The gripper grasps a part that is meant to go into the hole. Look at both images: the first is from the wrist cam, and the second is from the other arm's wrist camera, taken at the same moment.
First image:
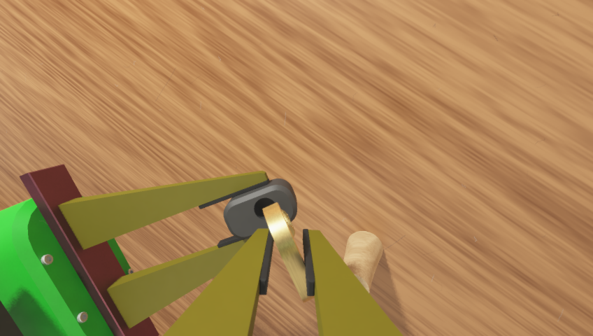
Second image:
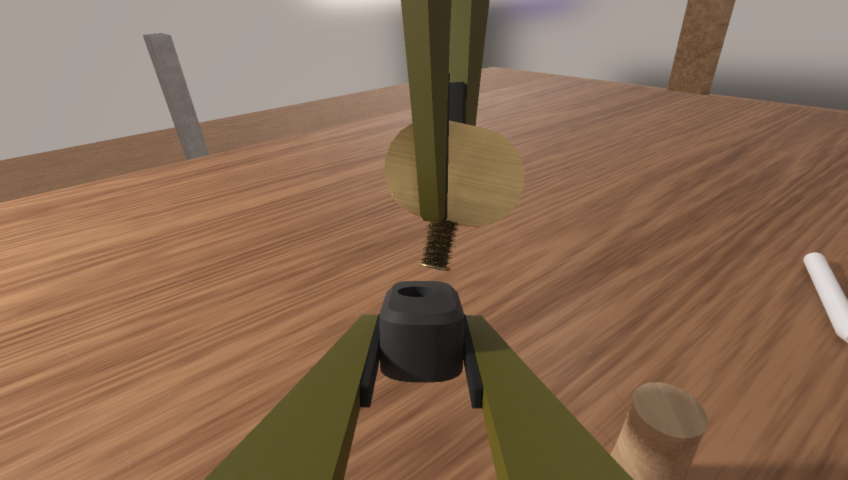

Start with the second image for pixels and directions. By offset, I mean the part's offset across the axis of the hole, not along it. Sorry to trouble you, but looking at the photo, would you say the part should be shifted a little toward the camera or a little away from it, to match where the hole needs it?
toward
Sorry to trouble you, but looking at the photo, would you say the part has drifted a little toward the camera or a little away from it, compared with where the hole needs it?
away
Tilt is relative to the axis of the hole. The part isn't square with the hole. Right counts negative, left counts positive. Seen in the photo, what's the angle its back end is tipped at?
-11.3°
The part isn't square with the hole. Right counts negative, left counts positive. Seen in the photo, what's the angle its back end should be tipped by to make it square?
11.3°
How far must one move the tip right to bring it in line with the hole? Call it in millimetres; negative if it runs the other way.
-4.7
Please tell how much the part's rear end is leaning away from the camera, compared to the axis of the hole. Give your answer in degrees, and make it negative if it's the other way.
9.8
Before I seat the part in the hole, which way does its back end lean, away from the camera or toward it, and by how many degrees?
Away from the camera, by 9.8 degrees.
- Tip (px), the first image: [277, 218]
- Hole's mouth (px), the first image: [265, 208]
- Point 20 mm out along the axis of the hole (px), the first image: [261, 224]
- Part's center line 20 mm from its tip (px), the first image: [286, 241]
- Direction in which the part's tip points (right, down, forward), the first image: [-0.23, -0.31, 0.92]
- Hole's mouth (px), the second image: [417, 291]
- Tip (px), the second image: [434, 268]
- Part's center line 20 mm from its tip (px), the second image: [448, 199]
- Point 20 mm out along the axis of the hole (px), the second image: [417, 219]
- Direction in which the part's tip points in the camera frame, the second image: [-0.21, 0.98, -0.01]
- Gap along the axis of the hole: 5.7 mm
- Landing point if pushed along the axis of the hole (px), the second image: [433, 287]
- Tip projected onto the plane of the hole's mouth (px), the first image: [278, 214]
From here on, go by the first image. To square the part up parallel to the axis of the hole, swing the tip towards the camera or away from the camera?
Away
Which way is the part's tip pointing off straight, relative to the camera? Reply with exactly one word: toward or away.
toward
